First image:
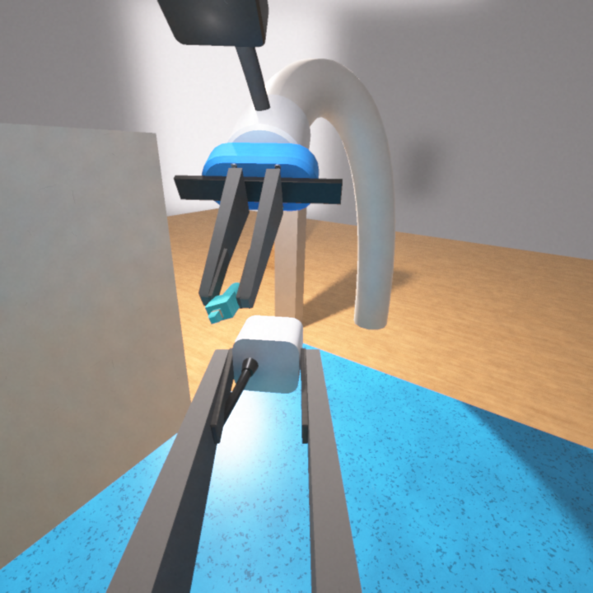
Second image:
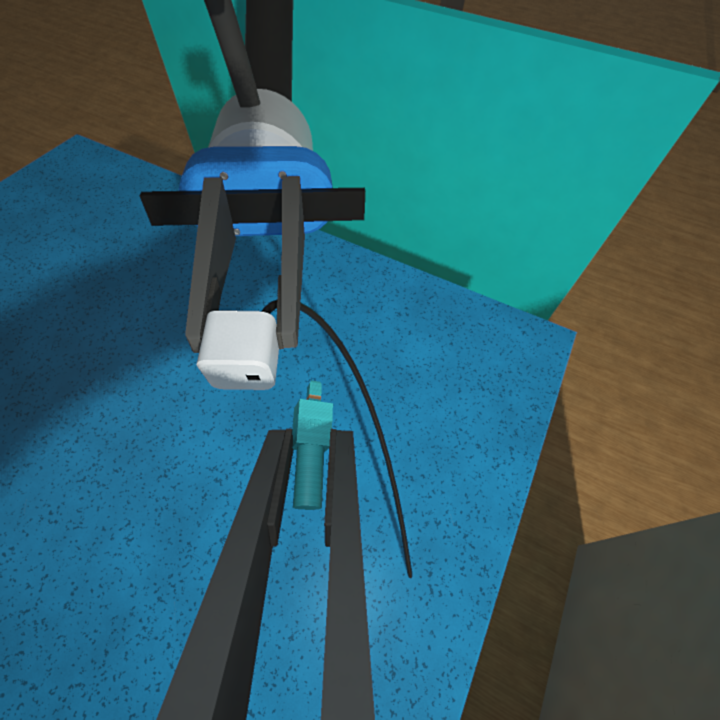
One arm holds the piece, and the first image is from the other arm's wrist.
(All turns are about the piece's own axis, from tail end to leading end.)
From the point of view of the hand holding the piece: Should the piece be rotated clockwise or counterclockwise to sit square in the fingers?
Counterclockwise
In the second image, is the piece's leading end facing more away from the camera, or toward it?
Away
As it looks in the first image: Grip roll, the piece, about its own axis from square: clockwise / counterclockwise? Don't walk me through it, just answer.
Counterclockwise
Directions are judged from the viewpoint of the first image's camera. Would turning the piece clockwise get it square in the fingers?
Yes
